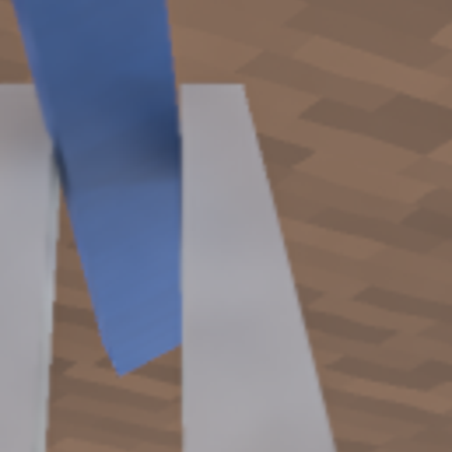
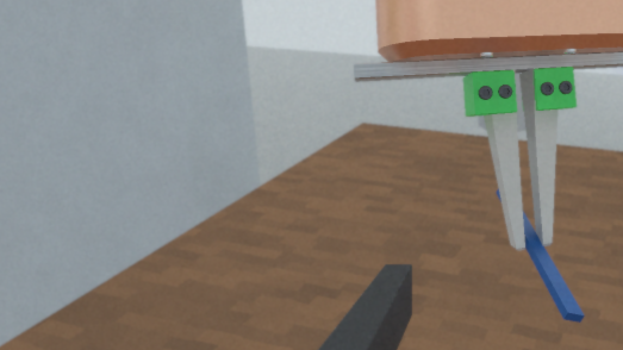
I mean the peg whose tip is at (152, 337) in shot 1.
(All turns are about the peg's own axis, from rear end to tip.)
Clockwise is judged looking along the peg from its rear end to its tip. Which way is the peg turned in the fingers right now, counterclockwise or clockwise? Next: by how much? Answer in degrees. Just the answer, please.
27° counterclockwise

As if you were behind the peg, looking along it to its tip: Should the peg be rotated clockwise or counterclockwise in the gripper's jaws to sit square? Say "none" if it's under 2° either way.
Clockwise

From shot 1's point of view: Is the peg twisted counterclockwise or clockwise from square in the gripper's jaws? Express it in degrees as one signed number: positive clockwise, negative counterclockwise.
-27
